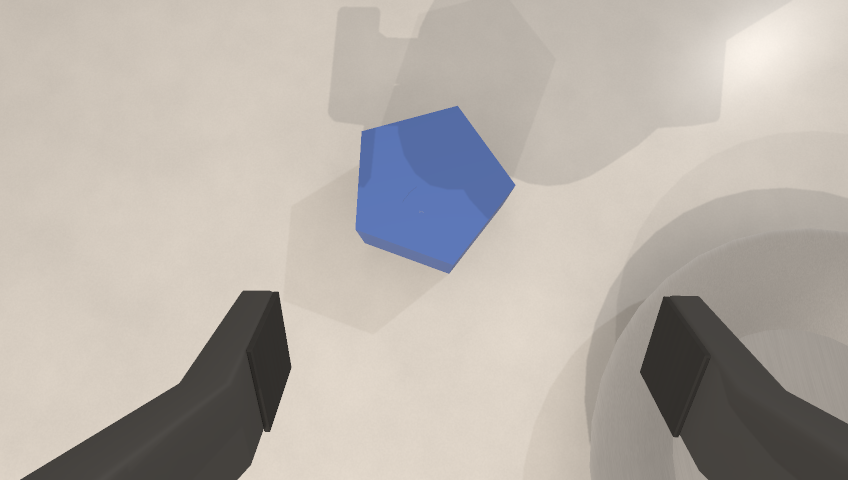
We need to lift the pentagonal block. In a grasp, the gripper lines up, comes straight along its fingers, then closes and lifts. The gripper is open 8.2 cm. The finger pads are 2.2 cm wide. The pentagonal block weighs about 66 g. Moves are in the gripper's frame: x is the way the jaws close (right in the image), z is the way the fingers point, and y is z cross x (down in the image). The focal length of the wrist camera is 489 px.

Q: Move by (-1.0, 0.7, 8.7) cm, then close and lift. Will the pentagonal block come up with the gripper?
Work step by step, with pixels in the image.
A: Open fingertips: (318, 196) and (531, 199)
Their height above the table: 2.3 cm
Way in: clear.
The fingers overlap it by 1.8 cm from their tips.
Width at the pads: 5.8 cm
Once gripped, the pads press on it head-on.
Weight: about 66 g
Center of mass: (428, 192)
The pads can hold that.
Answer: Yes

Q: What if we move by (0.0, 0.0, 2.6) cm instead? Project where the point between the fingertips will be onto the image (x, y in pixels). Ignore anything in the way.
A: (461, 268)

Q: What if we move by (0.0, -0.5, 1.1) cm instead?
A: (466, 287)
